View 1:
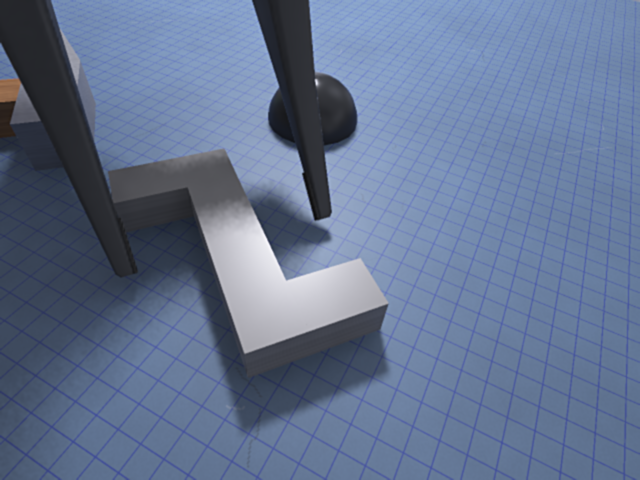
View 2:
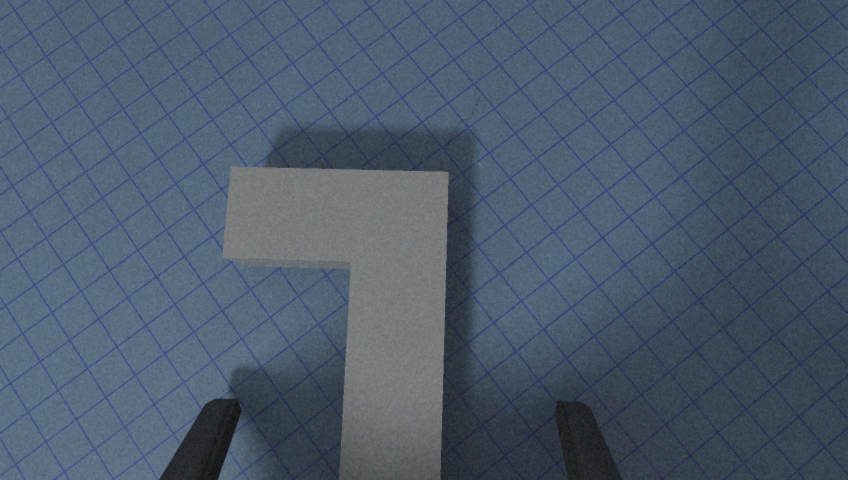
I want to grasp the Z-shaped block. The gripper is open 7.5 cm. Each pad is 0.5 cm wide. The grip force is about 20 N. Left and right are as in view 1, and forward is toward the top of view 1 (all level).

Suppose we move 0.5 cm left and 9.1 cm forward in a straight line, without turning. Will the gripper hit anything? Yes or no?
Yes
